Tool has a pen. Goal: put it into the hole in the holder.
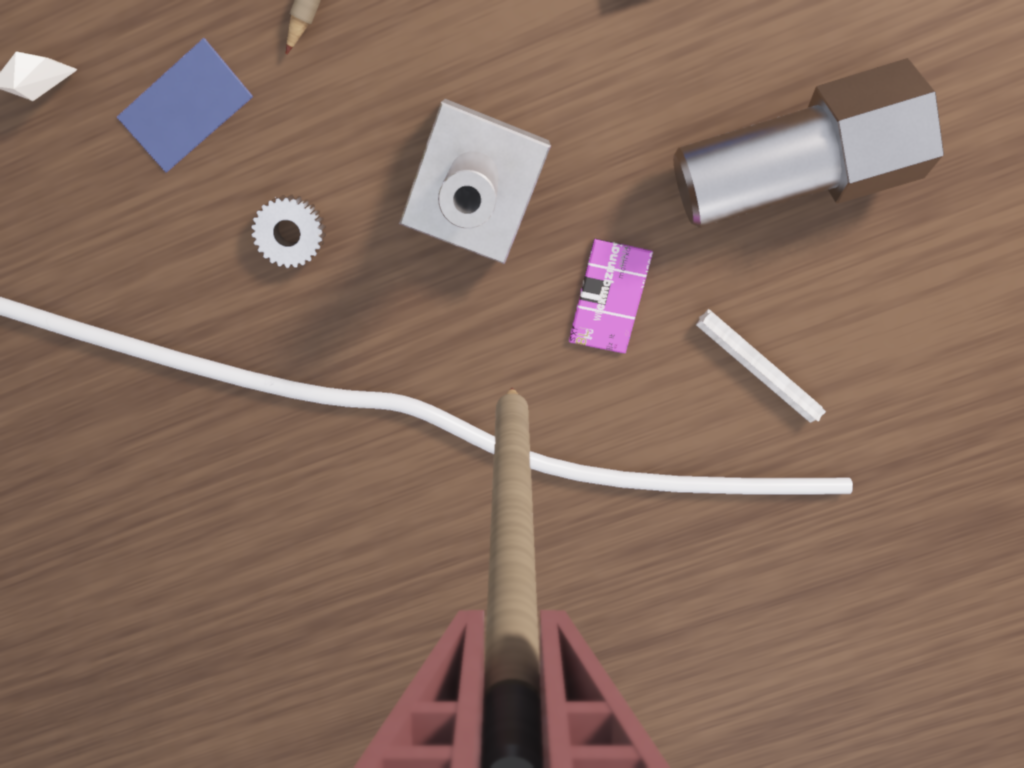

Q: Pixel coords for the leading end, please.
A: (512, 389)
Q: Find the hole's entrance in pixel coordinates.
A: (467, 199)
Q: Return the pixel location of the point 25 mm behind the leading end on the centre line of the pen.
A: (512, 428)
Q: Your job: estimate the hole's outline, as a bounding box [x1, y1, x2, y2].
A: [452, 185, 481, 214]
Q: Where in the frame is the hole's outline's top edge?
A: (466, 185)
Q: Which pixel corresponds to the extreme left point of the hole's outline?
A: (452, 199)
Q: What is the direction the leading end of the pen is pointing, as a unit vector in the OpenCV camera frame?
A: [0.00, -0.35, 0.93]
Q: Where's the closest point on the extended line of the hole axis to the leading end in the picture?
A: (456, 240)
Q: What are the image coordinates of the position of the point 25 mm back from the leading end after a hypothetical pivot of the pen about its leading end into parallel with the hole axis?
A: (512, 428)
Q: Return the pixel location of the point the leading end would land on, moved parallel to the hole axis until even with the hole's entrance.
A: (512, 322)
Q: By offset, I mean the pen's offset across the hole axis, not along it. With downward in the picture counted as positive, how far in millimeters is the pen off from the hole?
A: +38 mm
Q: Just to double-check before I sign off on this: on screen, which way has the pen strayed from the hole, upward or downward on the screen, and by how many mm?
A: Downward, 38 mm
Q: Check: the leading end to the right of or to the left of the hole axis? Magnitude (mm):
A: 14 mm right
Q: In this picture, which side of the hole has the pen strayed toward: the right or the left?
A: It has strayed toward the right.
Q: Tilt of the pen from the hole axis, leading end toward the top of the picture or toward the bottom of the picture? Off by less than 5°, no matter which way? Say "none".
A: none
